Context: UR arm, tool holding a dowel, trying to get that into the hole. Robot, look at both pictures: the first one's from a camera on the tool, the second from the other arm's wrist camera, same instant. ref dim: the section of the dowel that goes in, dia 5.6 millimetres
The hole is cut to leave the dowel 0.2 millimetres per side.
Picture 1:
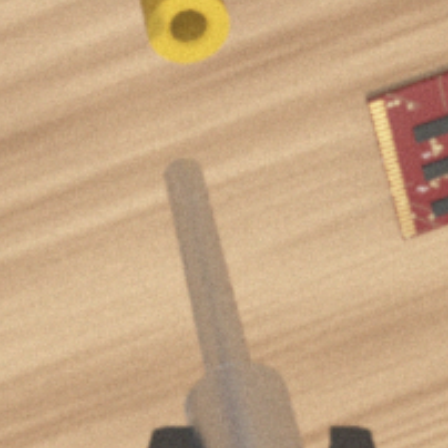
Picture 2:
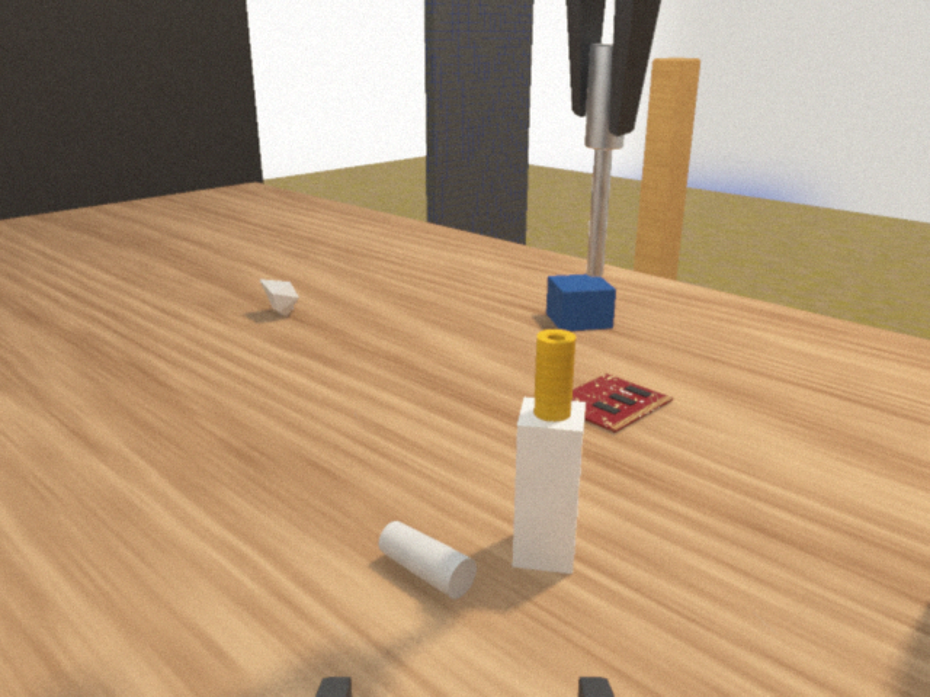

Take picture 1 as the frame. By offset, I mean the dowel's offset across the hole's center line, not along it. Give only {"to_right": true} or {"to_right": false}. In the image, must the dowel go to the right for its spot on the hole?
{"to_right": true}

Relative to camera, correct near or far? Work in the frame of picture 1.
Near

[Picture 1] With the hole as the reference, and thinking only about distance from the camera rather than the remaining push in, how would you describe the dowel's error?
Further from the camera than the target
